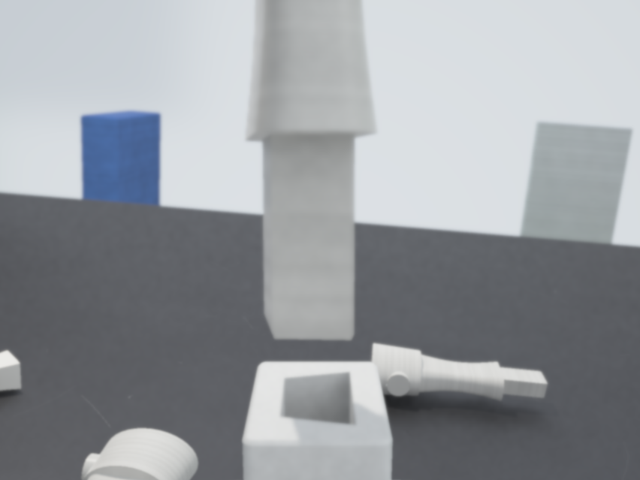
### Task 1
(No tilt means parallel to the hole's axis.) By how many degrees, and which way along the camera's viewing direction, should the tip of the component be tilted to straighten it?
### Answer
7° away from the camera
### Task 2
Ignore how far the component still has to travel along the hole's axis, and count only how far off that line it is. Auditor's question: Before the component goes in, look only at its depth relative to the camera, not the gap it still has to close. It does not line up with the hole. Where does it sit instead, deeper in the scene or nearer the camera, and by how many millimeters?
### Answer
Nearer the camera, 4 mm
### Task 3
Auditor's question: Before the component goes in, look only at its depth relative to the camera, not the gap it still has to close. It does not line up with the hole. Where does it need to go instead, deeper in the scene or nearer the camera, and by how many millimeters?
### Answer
Deeper in the scene, 4 mm
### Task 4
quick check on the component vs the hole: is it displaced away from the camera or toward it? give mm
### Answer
toward the camera, 4 mm
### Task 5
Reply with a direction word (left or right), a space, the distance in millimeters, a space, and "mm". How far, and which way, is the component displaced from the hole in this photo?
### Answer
left 1 mm
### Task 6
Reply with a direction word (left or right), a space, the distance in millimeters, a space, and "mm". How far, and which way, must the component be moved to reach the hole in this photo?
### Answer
right 1 mm
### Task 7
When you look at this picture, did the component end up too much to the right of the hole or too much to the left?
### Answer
left
